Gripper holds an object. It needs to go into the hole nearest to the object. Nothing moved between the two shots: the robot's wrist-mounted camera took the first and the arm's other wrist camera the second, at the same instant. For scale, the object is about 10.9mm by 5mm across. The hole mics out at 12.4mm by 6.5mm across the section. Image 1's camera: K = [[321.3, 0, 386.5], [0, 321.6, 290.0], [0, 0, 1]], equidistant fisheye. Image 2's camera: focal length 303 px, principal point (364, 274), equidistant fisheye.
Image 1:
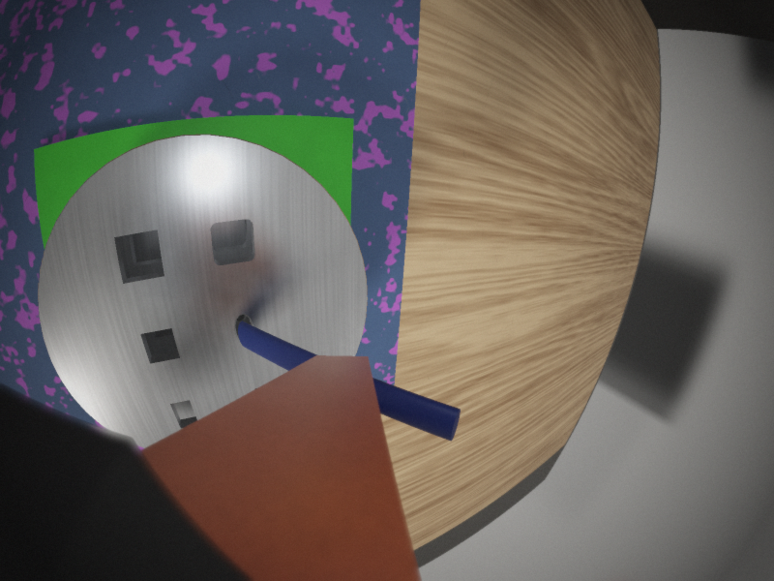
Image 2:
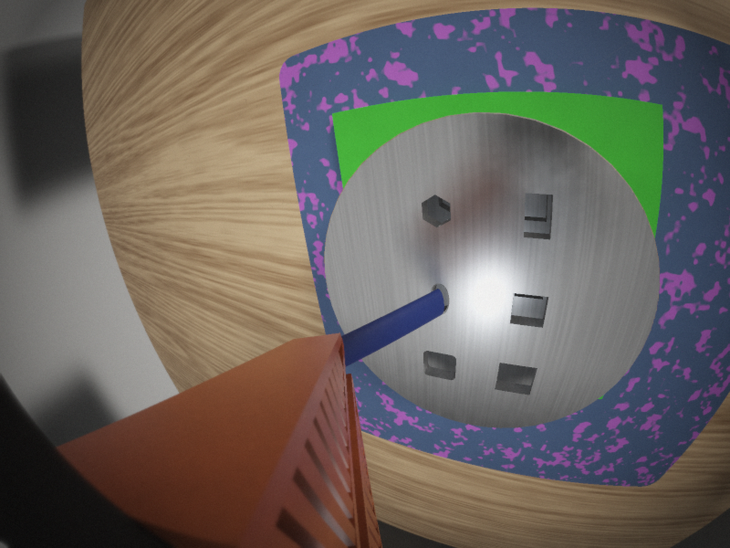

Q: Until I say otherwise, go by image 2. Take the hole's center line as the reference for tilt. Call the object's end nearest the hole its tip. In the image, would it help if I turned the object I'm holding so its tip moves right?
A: No
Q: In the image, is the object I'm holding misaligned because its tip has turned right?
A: Yes
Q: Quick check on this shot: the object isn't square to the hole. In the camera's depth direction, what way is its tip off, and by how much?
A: Toward the camera, 14°
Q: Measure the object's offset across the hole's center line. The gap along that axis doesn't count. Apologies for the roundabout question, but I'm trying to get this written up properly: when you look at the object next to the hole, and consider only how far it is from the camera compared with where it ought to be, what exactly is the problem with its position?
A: It's too close to the camera
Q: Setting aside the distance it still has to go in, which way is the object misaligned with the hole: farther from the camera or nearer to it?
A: Nearer
